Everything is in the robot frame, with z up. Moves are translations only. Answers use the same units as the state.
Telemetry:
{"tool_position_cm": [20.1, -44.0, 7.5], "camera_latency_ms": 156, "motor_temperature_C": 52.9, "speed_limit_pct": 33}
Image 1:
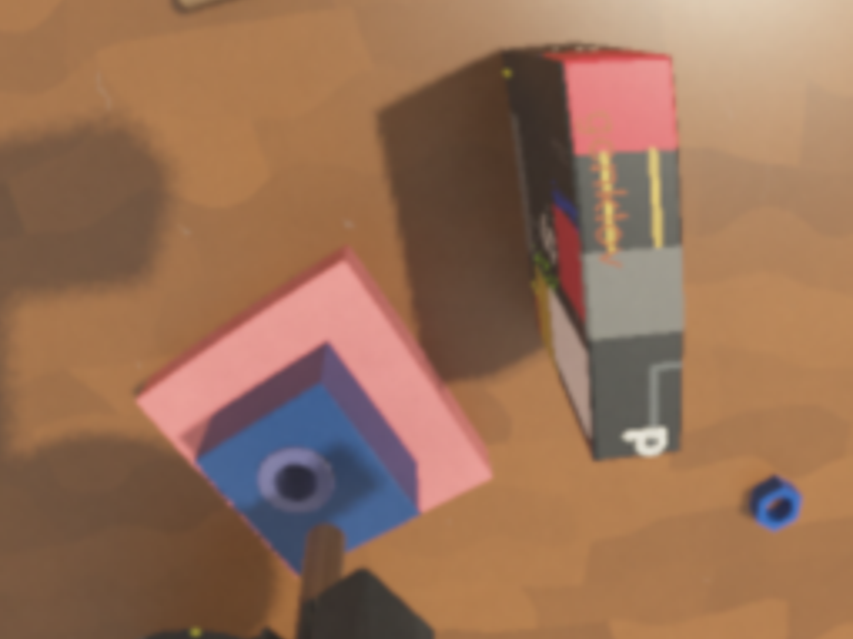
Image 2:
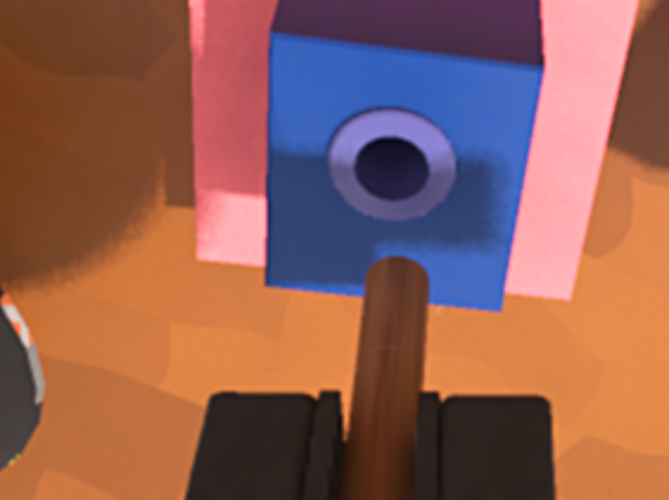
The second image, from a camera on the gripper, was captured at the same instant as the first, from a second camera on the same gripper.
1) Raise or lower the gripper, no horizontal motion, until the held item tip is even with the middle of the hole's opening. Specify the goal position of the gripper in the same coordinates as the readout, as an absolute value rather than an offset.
[20.1, -44.0, 6.5]
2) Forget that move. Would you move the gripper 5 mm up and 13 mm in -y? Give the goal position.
[20.1, -45.3, 8.0]
